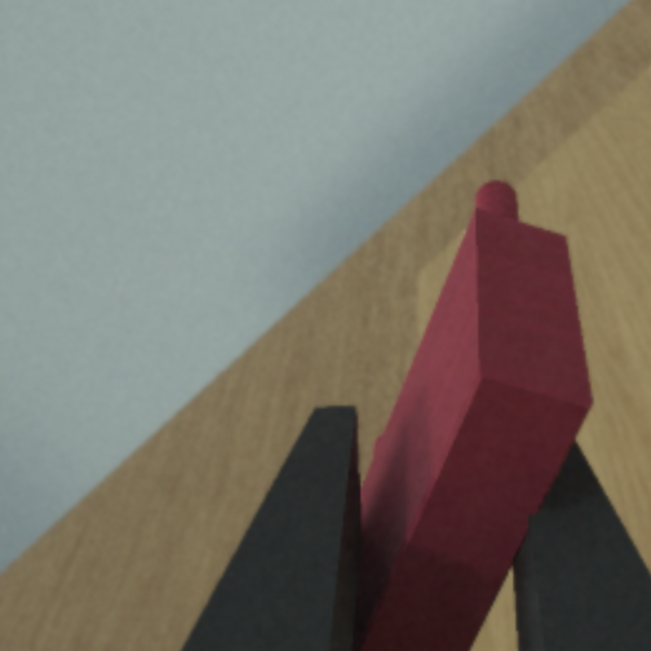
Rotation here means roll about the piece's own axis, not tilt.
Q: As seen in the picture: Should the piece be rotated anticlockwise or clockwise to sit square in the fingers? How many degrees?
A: anticlockwise, 19 degrees
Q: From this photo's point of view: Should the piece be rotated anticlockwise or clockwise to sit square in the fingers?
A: anticlockwise
